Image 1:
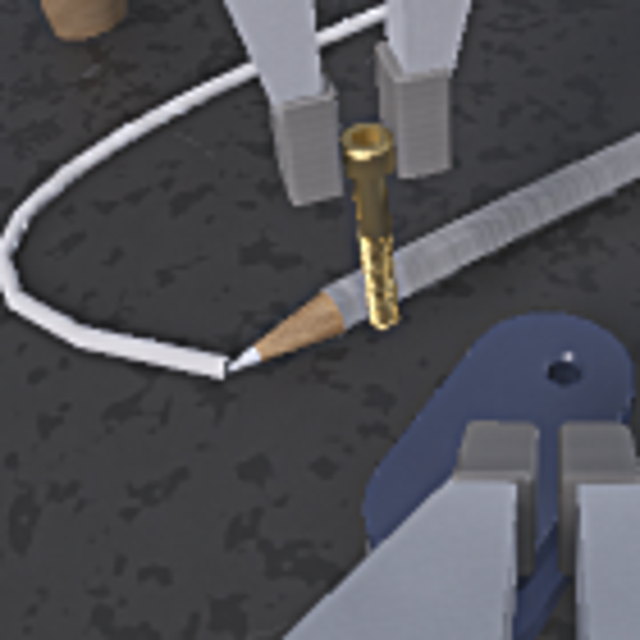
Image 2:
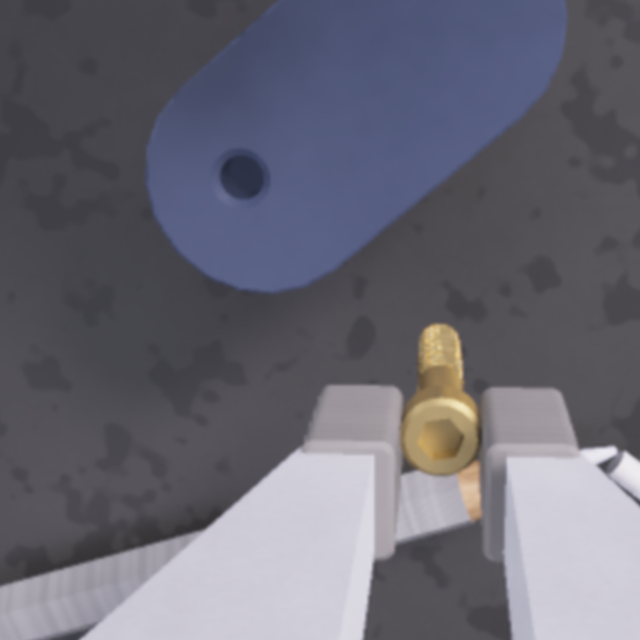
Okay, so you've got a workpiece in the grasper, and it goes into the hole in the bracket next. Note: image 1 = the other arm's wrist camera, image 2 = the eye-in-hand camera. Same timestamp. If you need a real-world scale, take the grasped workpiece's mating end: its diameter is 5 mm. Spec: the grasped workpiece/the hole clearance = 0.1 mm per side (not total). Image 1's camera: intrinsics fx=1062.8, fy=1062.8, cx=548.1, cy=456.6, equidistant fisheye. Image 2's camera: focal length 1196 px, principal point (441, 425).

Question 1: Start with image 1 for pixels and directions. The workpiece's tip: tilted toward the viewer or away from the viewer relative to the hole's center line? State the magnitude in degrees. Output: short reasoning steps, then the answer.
Tip at (384, 316)
30 mm back along its center line: (369, 175)
If it were straight, that would be at (370, 171)
The difference has a component of 3.3 px toward the viewer
At about 4.28 px/mm, that's 3.3 / 4.28 = 0.8 mm
Its back end leans asin(0.8 / 30) = 2° that way, so its tip points away from the viewer
=> Away, 2 degrees
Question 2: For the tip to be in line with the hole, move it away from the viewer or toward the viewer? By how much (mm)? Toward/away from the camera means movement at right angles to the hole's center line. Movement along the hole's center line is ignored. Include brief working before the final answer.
Image 1: tip at (384, 316), hole at (564, 369)
Image 2: tip at (439, 342), hole at (240, 178)
Let g be the gap along the axis, d the offset away from image 1's camera, and s the offset to the right in image 1
s ≈ -28.7 mm
In image 1 it looks 6.4 mm out along the axis: 0.66 g + 0.74 d + 0.1 s = 6.4
In image 2 it looks -5.8 mm out along the axis: 0.21 g + 0.83 d + 0.52 s = -5.8
Solving: g = 2.4 mm, d = 10.4 mm
=> Toward, 10.4 mm
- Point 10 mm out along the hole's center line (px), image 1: (567, 325)
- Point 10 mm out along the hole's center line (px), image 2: (226, 191)
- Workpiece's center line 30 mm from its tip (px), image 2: (440, 417)
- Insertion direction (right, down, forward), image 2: [0.00, -0.33, 0.94]
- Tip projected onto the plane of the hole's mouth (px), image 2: (439, 338)
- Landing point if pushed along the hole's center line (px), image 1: (385, 325)
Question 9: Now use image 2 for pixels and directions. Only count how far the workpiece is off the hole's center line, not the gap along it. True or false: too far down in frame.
True
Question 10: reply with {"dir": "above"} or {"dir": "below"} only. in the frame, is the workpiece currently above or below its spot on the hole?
{"dir": "below"}
